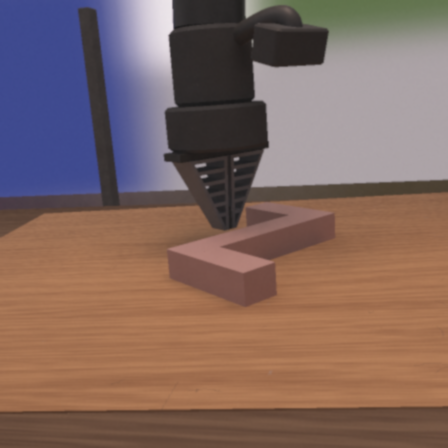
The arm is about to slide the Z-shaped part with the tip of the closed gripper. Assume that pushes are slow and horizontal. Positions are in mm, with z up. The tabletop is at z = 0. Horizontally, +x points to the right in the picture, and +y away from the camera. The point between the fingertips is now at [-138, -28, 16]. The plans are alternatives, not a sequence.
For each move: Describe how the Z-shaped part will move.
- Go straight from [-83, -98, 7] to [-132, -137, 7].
It slides, and turns clockwise by about 10° (seen from above).
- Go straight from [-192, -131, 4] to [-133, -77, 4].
It slides along with almost no turn.
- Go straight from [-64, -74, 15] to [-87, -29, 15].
It slides, and turns counterclockwise by about 15° (seen from above).
